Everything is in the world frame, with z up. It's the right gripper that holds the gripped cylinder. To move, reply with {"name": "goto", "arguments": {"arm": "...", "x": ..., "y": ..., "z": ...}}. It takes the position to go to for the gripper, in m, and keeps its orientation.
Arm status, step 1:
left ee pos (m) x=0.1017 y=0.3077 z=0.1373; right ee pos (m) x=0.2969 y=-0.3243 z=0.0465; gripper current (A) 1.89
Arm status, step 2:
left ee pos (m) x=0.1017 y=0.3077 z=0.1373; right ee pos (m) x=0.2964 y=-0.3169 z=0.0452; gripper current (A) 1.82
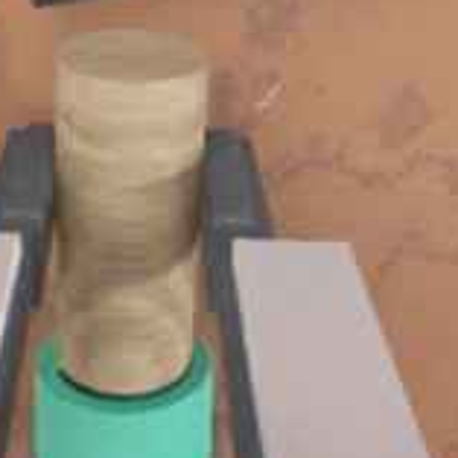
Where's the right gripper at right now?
x=0.2964 y=-0.3169 z=0.0452
